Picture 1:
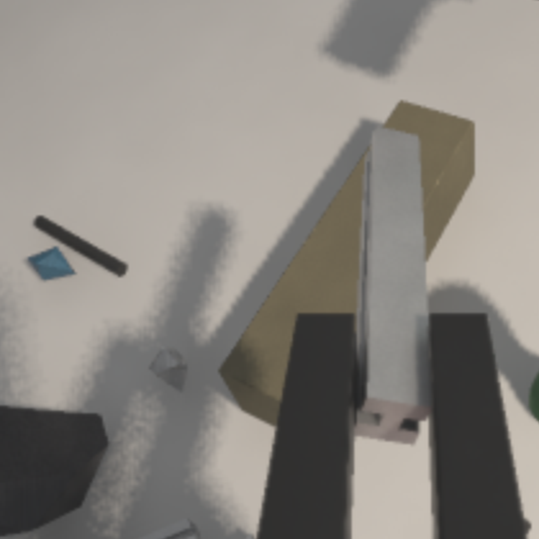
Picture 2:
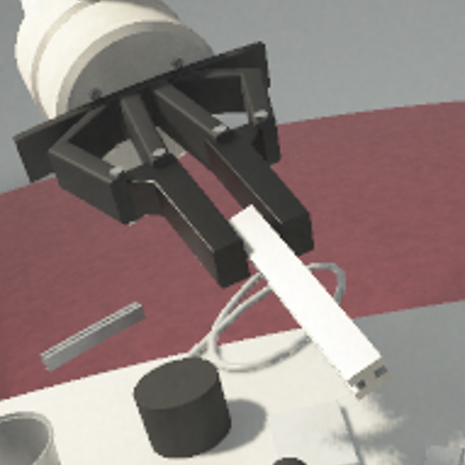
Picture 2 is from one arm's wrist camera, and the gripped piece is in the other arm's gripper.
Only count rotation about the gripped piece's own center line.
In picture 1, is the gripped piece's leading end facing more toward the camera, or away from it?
away
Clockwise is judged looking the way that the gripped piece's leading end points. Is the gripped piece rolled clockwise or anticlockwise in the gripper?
clockwise
